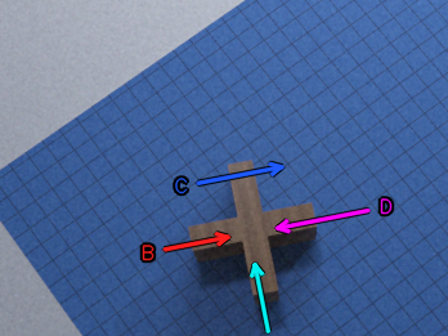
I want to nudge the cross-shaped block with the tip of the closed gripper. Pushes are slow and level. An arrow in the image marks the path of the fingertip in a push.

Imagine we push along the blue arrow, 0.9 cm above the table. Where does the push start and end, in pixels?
From (198, 183) to (281, 167)

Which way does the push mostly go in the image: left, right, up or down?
right

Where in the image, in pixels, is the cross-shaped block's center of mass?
(253, 233)

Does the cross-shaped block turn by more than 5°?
Yes.
